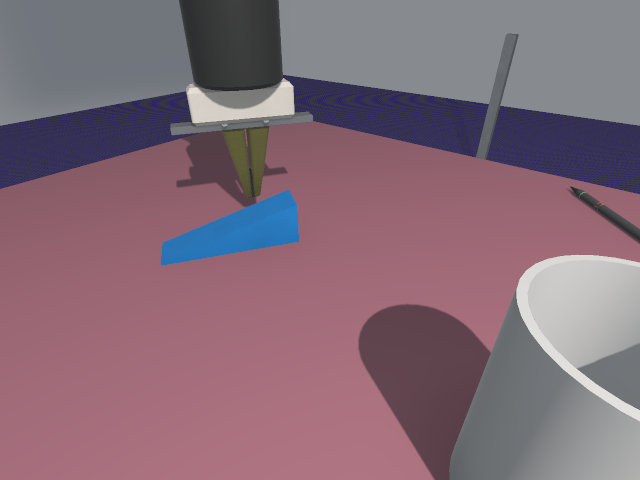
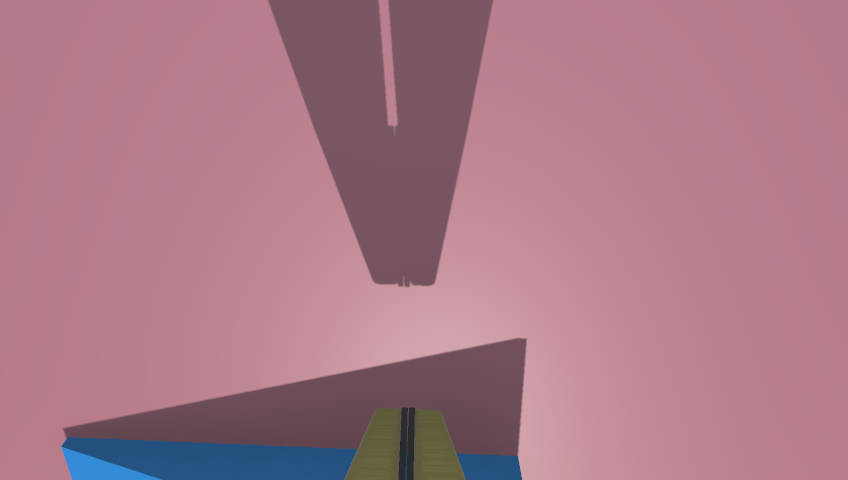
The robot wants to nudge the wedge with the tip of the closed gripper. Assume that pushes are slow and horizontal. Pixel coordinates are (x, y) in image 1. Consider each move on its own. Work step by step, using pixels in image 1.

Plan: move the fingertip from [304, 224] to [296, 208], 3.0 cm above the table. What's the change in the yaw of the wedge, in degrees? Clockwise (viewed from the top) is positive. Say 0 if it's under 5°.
Center of mass: [248, 228]
Looking along the push, its line passes 4.0 cm right of the center of mass.
Pushing on the right turns it counterclockwise.
Answer: -8

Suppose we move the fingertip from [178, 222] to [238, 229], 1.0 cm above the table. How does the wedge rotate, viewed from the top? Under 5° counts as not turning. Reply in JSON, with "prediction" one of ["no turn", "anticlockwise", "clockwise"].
Center of mass: [248, 228]
The line of the push goes through the center of mass.
The fingertip meets that side 61° from head-on, so it slides along it, and the force ends up right of the center of mass.
That turns it counterclockwise.
Answer: {"prediction": "anticlockwise"}
